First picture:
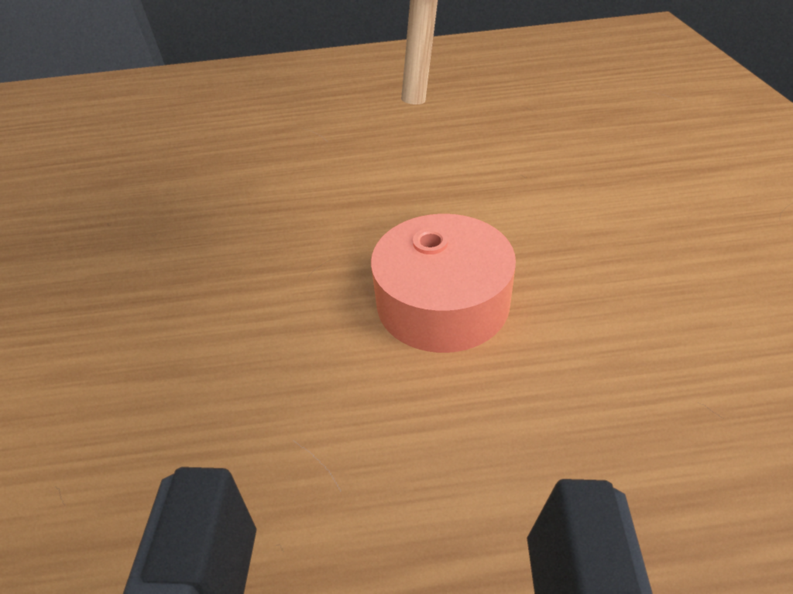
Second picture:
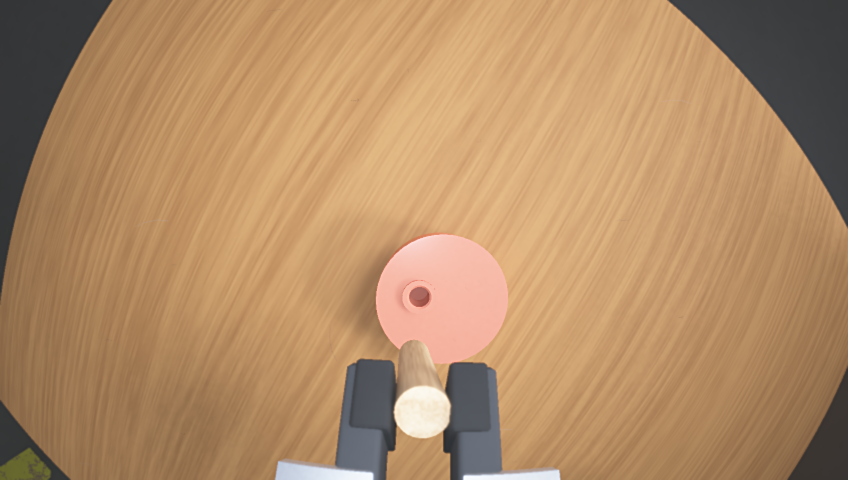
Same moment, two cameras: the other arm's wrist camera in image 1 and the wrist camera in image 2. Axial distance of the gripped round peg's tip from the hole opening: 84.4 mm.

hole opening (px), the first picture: (430, 239)
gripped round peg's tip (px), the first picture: (413, 99)
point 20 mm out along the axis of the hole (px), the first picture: (429, 211)
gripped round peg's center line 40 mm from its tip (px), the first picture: (423, 4)
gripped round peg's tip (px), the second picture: (413, 354)
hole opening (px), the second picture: (419, 297)
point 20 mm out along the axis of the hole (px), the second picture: (420, 304)
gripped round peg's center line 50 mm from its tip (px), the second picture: (419, 387)
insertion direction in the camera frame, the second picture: [-0.04, -0.05, 1.00]
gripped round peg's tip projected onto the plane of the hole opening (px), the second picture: (411, 305)
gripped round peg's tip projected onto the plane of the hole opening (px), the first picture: (418, 238)
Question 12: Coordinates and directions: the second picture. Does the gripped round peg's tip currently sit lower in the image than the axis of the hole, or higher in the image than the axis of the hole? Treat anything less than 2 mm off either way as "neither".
lower
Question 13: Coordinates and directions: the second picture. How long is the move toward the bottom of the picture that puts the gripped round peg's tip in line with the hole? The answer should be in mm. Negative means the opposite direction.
-4.7
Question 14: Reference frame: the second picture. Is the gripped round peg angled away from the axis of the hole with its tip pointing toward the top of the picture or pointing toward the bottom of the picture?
down
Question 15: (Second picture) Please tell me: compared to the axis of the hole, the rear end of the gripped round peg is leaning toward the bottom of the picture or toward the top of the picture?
up
